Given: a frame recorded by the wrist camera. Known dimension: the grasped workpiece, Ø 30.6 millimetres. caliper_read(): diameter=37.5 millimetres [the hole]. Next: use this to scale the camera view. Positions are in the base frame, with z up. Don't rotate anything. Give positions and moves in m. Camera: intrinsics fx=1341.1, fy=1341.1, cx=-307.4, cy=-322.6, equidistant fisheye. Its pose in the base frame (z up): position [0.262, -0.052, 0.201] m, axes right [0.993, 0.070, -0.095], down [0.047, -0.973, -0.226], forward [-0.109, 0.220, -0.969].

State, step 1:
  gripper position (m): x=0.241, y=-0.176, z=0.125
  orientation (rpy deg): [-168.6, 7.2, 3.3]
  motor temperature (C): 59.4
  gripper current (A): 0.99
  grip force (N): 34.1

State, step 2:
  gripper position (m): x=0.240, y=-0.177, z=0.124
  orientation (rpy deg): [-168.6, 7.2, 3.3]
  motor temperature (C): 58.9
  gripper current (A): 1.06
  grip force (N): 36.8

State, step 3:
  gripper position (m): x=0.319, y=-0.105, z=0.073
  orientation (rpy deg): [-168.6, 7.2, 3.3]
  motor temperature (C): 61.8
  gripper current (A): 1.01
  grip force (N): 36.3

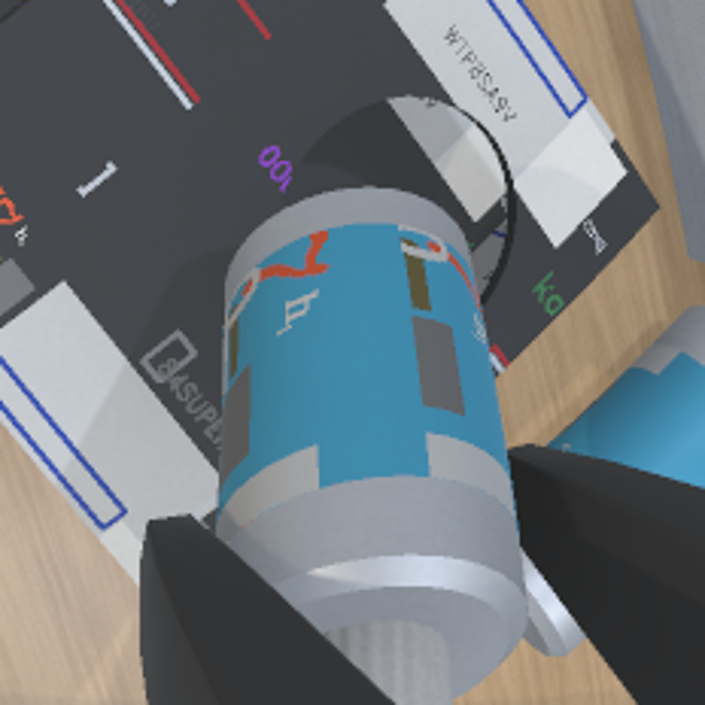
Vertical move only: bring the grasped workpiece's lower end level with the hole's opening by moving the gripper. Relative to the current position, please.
x=0.000, y=0.000, z=-0.015
